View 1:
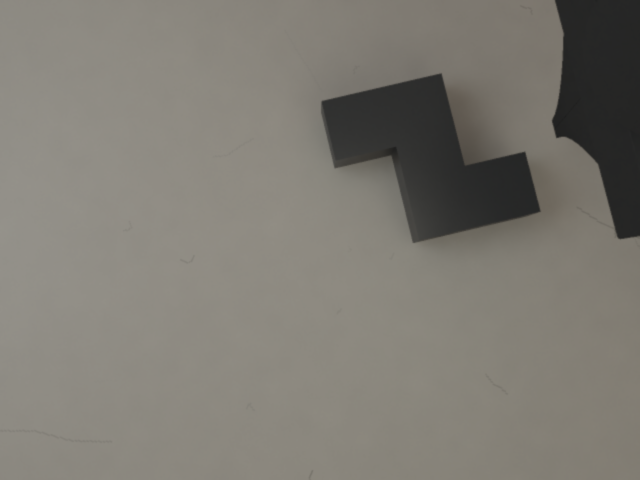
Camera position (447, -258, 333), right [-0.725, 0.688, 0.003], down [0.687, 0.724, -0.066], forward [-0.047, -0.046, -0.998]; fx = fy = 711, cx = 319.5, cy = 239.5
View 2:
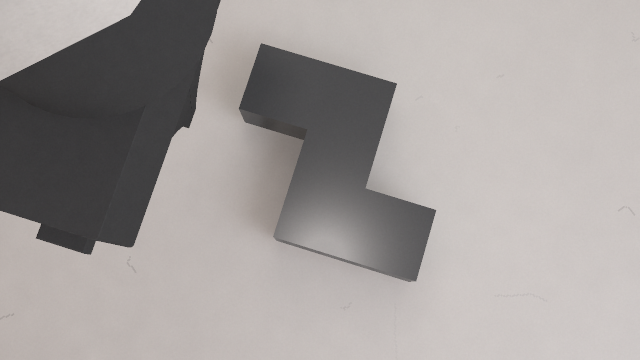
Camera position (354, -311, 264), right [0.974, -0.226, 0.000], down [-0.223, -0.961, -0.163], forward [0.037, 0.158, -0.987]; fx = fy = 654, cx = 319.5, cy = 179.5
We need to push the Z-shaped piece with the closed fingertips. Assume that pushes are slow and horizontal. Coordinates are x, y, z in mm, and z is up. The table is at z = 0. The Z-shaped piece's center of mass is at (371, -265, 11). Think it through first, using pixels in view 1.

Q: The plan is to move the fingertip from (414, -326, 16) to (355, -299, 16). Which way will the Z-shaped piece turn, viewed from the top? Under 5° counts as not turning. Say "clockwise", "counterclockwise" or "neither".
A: Center of mass: (426, 160)
Path: (266, 126) to (402, 80)
Looking along the push, its line passes 38 mm left of the center of mass.
Pushing on the left turns it clockwise.
Answer: clockwise
